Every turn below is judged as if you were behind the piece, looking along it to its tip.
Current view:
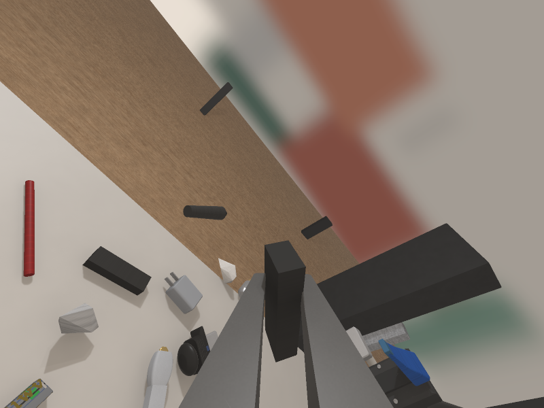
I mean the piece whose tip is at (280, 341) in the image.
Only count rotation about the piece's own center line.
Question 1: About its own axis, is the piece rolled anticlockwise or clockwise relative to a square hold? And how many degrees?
Anticlockwise, 20°
